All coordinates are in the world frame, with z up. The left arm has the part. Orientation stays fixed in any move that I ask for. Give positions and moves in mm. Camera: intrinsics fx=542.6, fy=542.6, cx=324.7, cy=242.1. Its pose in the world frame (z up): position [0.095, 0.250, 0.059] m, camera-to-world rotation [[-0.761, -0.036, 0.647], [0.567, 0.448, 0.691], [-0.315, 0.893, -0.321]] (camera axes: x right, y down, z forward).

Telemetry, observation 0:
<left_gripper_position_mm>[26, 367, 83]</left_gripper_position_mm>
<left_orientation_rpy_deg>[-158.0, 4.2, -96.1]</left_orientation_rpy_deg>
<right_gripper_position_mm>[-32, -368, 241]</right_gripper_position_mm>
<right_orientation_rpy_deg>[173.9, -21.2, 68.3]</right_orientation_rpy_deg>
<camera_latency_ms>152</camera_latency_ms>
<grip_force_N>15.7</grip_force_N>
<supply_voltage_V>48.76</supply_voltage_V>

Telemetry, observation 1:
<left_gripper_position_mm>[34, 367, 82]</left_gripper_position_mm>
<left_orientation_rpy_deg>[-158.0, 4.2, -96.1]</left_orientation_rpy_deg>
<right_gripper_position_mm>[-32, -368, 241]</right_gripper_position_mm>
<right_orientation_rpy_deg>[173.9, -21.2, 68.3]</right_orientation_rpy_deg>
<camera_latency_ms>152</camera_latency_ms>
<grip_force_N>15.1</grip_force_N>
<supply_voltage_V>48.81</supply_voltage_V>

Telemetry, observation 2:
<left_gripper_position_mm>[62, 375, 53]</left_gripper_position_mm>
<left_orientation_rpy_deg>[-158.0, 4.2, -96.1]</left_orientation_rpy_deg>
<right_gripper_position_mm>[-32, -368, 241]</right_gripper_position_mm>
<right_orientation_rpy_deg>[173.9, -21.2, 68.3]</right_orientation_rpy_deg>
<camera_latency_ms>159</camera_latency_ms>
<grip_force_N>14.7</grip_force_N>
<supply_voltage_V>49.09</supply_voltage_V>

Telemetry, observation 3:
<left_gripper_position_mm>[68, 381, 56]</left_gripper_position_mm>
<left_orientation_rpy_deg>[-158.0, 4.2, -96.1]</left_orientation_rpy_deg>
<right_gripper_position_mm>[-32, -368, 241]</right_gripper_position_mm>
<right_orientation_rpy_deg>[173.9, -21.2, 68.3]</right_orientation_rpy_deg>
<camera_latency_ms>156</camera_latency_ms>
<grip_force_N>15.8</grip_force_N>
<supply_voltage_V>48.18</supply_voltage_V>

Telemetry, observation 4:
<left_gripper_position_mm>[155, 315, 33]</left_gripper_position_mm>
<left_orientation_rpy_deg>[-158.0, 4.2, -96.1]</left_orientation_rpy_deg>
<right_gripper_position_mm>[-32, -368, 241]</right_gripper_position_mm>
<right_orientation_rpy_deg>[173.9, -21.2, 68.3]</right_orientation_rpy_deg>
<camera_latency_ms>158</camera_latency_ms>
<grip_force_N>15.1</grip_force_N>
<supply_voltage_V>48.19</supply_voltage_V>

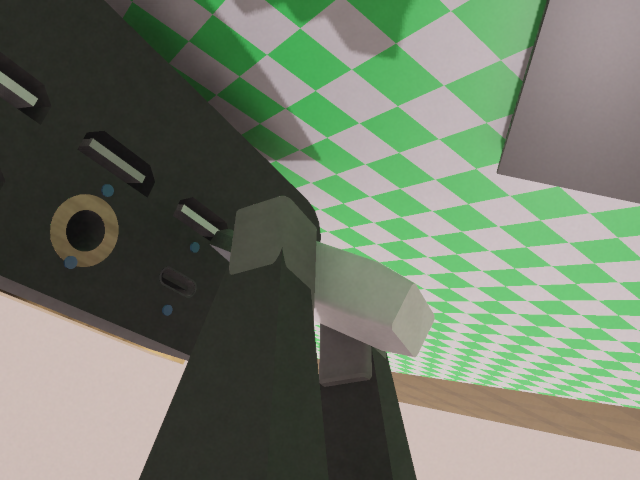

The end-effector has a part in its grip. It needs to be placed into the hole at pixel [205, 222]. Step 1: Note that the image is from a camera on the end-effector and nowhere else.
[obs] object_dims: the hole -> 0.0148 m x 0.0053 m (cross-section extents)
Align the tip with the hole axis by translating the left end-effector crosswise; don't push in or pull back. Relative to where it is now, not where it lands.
[0, -3, -4]
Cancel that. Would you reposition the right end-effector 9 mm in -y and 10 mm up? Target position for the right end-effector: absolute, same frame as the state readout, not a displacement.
[-32, -377, 251]
